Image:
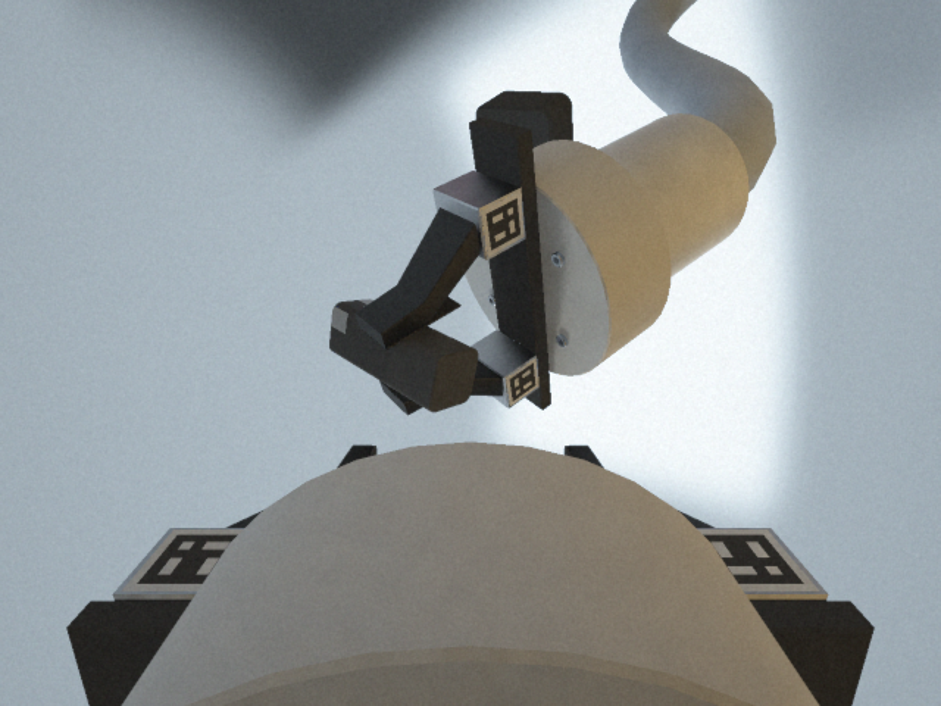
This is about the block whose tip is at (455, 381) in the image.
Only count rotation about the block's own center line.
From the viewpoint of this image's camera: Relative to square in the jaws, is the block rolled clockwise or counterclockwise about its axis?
clockwise
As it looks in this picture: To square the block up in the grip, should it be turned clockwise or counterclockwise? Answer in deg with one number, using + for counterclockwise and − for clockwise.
27.6
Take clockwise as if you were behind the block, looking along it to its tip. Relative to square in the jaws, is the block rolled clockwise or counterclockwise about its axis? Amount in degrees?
27.6° counterclockwise
